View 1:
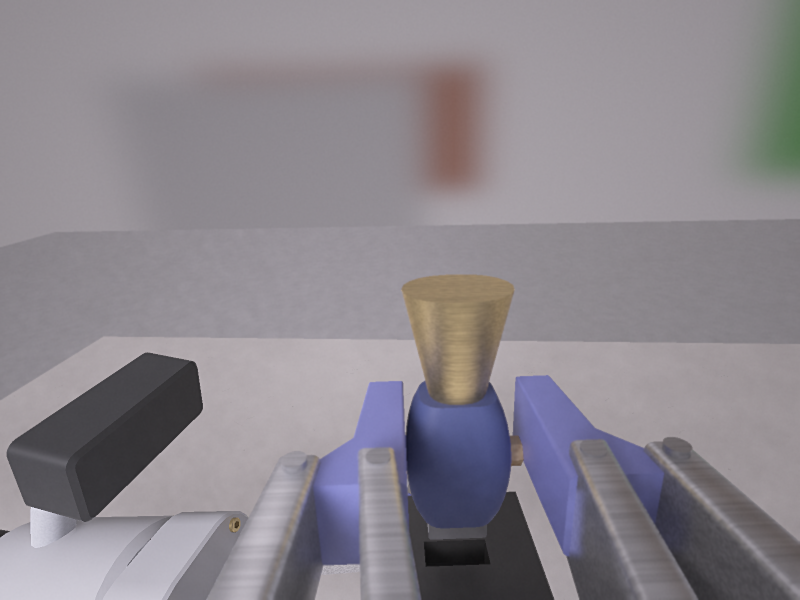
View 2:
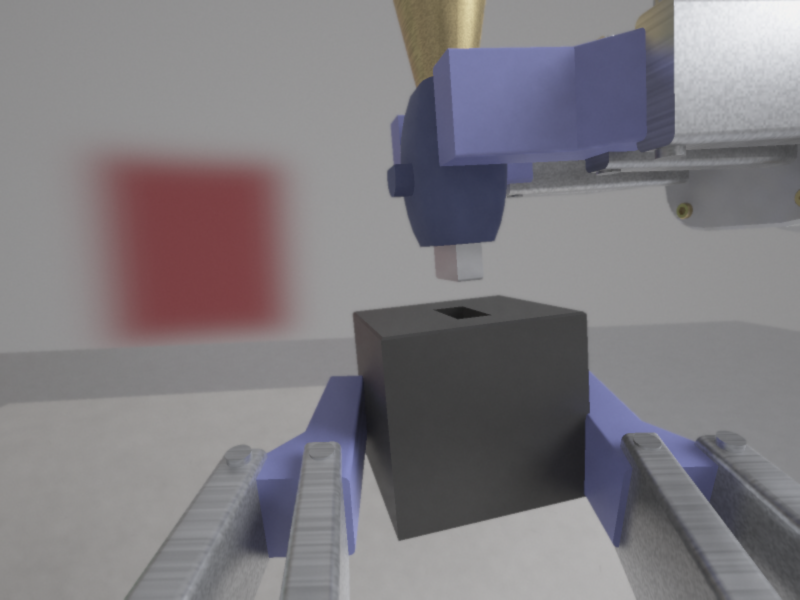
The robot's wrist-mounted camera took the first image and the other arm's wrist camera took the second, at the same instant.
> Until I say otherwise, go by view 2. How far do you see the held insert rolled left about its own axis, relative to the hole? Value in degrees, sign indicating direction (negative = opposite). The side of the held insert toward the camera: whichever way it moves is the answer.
0
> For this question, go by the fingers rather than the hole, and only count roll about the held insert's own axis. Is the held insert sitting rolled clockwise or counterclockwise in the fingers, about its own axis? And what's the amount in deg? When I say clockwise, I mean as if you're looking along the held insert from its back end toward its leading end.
0°
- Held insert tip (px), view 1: [456, 530]
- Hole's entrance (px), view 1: [456, 552]
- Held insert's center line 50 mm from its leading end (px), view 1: [456, 360]
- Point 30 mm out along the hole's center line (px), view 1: [456, 460]
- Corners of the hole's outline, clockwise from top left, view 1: [423, 541], [484, 539], [490, 564], [425, 566]
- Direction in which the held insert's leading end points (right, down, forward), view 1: [0.04, 0.95, 0.31]
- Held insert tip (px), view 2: [458, 279]
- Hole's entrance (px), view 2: [460, 312]
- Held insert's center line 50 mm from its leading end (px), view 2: [443, 50]
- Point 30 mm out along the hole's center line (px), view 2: [451, 180]
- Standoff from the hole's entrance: 7.8 mm
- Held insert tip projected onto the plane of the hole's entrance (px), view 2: [460, 312]
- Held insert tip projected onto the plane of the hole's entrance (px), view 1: [456, 552]
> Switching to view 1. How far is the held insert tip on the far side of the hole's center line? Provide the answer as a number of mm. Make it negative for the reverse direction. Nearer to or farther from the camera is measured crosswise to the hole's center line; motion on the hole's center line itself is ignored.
0.0
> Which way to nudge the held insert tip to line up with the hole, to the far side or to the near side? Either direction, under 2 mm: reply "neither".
neither
